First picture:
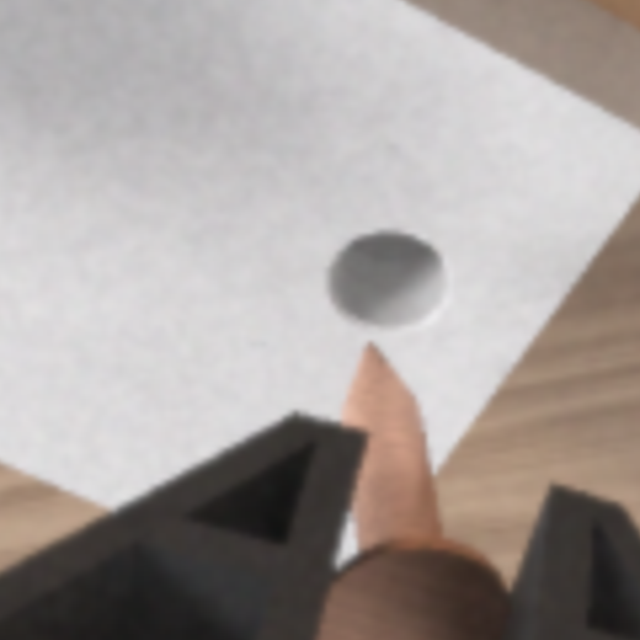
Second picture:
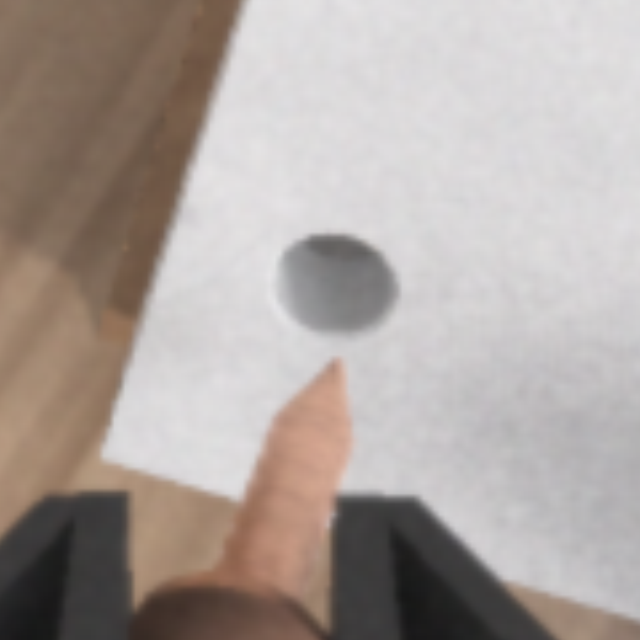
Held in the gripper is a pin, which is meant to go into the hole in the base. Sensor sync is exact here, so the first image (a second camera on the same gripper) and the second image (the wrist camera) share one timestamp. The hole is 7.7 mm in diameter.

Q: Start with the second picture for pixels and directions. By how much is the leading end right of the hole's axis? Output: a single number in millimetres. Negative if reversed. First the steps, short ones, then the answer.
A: Leading end at (338, 362), hole at (332, 287)
Gap along the axis ≈ 7.9 mm
Pushed straight in, it lands at (348, 288)
Its miss has a component of 16.5 px right
Scale that way ≈ 15.97 px/mm
Offset = 16.5 / 15.97 = 1.0 mm
Final answer: 1.0
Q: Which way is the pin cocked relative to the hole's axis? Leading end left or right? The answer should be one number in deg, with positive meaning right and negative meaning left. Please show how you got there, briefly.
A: Leading end at (338, 362)
20 mm back along its center line: (259, 582)
If it were straight, that would be at (306, 586)
The difference has a component of 47.3 px left
At about 19.07 px/mm, that's 47.3 / 19.07 = 2.5 mm
Its rear end leans asin(2.5 / 20) = 7° that way, so its leading end points right
Final answer: 7
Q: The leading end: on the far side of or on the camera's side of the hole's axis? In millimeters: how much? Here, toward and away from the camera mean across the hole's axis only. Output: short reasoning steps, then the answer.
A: The second picture: leading end at (338, 362), hole at (332, 287)
The first picture: leading end at (370, 346), hole at (390, 283)
Let g be the gap along the axis, d the offset away from the second picture's camera, and s the offset to the right in the second picture
s ≈ 1.0 mm
In the second picture it looks 4.3 mm out along the axis: 0.57 g + 0.82 d - 0.01 s = 4.3
In the first picture it looks 4.1 mm out along the axis: 0.54 g - 0.81 d - 0.24 s = 4.1
Solving: g = 7.8 mm, d = -0.2 mm
Final answer: Camera's side, 0.2 mm
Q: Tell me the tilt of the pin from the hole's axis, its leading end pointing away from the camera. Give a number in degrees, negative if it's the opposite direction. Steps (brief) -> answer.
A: If it were straight, the pin would be seen about 36° from end-on
It's seen about 38° from end-on
Its rear end leans 38 - 36 = 2° away from the camera, so its leading end points towards the camera
Final answer: -2
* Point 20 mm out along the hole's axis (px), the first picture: (380, 461)
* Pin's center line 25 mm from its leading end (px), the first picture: (410, 604)
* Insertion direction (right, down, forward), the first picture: [-0.12, -0.55, 0.83]
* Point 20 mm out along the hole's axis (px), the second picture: (301, 490)
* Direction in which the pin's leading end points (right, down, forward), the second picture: [0.23, -0.50, 0.83]
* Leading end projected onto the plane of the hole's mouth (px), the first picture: (374, 280)
